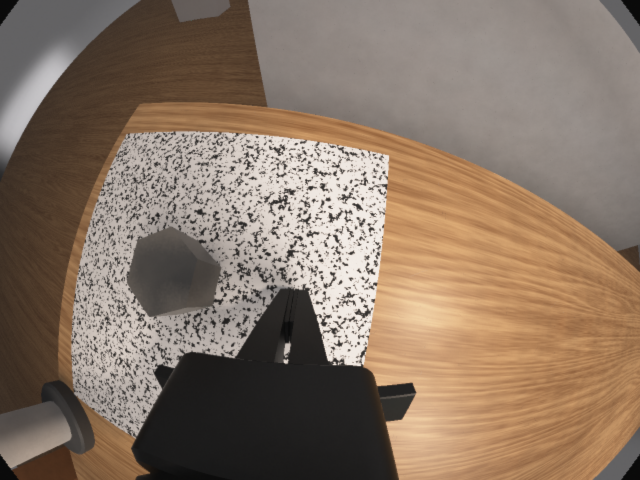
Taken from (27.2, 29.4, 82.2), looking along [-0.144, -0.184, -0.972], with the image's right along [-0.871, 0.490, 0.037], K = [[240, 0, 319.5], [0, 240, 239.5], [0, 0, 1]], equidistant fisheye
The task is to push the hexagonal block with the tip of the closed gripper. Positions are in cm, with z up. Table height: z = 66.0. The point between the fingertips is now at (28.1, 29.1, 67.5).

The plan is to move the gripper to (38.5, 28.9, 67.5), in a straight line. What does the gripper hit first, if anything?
Nothing
